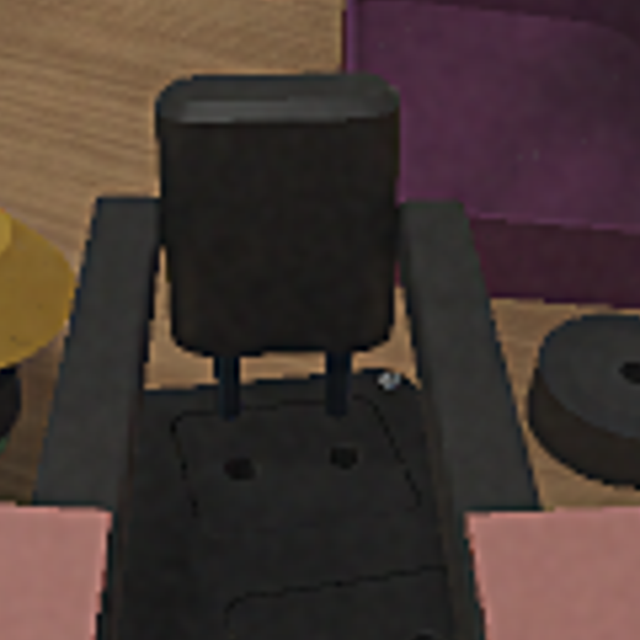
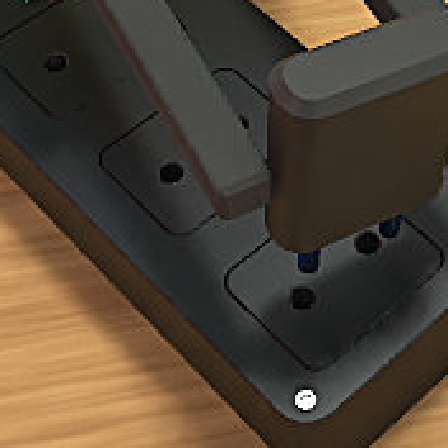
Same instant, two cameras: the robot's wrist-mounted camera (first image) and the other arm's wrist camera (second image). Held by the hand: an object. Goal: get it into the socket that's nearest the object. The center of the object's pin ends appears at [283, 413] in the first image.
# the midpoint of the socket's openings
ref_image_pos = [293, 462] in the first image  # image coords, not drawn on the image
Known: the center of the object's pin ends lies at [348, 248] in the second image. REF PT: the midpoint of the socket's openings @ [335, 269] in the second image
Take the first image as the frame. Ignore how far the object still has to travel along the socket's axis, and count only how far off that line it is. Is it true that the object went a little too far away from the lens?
Yes
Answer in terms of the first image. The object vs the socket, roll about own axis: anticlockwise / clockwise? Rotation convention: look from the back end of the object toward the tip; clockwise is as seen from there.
clockwise
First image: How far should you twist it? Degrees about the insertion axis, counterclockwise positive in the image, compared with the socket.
+14
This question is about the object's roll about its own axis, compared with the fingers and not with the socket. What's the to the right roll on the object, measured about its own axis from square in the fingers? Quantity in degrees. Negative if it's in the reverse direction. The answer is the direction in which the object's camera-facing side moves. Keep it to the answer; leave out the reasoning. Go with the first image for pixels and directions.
0
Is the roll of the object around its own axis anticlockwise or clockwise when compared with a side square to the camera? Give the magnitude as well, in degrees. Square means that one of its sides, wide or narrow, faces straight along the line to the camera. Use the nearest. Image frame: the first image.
0°
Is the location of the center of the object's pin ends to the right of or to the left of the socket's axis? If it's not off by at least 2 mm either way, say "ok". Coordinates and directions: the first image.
left
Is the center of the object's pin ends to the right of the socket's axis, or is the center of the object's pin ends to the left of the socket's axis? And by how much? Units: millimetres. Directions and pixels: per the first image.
left, 3 mm
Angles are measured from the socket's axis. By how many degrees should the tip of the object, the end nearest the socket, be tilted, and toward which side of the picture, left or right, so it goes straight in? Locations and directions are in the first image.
7° to the left
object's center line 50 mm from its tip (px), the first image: [278, 163]
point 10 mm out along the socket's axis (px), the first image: [299, 422]
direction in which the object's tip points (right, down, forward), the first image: [0.03, 0.93, 0.37]
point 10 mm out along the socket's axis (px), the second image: [332, 246]
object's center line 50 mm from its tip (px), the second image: [369, 101]
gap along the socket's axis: 10 mm
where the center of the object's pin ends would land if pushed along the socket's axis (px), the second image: [351, 271]
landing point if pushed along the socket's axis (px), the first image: [278, 453]
